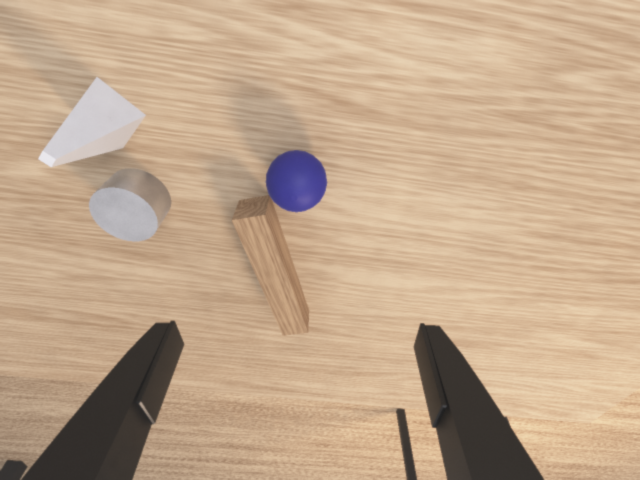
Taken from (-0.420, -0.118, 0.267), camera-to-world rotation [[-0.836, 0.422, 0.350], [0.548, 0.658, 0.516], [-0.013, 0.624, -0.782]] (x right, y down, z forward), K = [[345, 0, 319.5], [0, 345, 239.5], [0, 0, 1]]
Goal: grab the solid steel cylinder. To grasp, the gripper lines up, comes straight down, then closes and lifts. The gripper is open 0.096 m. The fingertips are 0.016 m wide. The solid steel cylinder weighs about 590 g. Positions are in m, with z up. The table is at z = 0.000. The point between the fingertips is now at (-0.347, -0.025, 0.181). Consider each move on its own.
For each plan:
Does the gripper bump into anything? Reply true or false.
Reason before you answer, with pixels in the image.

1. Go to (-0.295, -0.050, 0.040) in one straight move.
Path of the gripper's tip: (297, 333) to (233, 180)
Height above the table: 0.181 m to 0.040 m
After 0.145 m, a finger hits the ball at (302, 194).
Answer: true

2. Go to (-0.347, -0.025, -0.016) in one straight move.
Path of the gripper's tip: (297, 333) to (312, 140)
Height above the table: 0.181 m to -0.016 m
After 0.183 m, a finger hits the table at (371, 139).
Answer: true

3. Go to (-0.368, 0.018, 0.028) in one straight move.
Path of the gripper's tip: (297, 333) to (362, 192)
Height above the table: 0.181 m to 0.028 m
After 0.140 m, a finger hits the ball at (291, 196).
Answer: true
